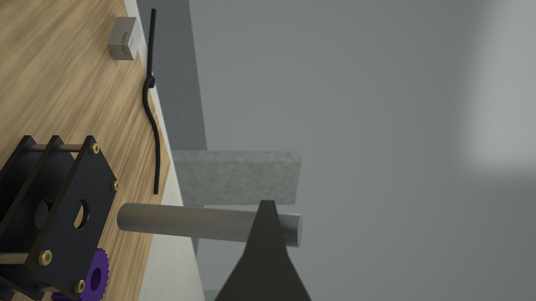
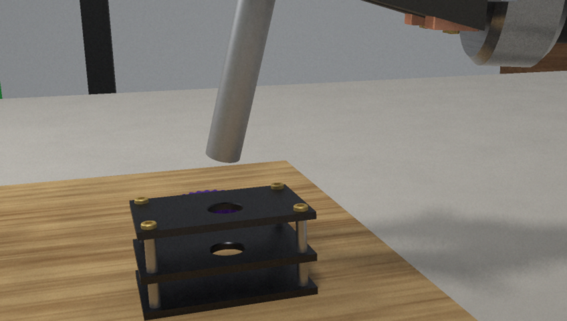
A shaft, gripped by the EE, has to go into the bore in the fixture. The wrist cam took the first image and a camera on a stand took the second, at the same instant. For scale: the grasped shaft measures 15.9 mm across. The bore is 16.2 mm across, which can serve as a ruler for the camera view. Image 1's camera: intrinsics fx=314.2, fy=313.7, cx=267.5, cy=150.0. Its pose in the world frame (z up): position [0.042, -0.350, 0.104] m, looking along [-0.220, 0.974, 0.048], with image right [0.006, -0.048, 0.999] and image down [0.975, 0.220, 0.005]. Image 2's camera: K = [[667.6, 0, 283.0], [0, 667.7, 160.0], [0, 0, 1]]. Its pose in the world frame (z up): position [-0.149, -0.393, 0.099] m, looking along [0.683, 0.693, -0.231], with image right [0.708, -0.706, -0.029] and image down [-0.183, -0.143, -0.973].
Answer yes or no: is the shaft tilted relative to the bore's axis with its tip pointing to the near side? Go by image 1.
No

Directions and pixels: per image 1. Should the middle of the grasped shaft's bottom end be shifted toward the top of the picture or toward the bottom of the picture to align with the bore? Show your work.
Tip at (126, 216), bore at (81, 214)
Gap along the axis ≈ 24.2 mm
Pushed straight in, it lands at (82, 216)
Its miss has a component of 2.4 px toward the bottom of the picture
Scale that way ≈ 1.82 px/mm
Offset = 2.4 / 1.82 = 1.3 mm
Answer: Up

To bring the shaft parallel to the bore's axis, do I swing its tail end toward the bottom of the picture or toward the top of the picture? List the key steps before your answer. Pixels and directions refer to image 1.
Tip at (126, 216)
50 mm back along its center line: (207, 223)
If it were straight, that would be at (215, 216)
The difference has a component of 6.7 px toward the bottom of the picture
At about 1.85 px/mm, that's 6.7 / 1.85 = 3.6 mm
Its tail end leans asin(3.6 / 50) = 4° that way, so its tip points toward the top of the picture
Answer: Up

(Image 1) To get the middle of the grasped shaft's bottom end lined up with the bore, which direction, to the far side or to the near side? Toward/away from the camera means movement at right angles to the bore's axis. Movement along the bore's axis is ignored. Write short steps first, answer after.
Image 1: tip at (126, 216), bore at (81, 214)
Image 2: tip at (222, 155), bore at (225, 207)
Let g be the gap along the axis, d the offset away from image 1's camera, and s the offset downward in image 1
s ≈ 1.3 mm
In image 1 it looks 22.2 mm out along the axis: 0.89 g + 0.46 d = 22.2
In image 2 it looks 0.0 mm across the axis (right is positive): -0.65 d + 0.76 s = 0.0
Solving: g = 24.2 mm, d = 1.5 mm
Answer: Near side
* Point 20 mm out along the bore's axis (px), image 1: (118, 214)
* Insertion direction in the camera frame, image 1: [-1.00, -0.01, -0.05]
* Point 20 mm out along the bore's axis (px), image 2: (223, 165)
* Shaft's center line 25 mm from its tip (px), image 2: (233, 104)
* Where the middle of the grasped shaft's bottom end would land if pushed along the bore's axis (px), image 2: (225, 206)
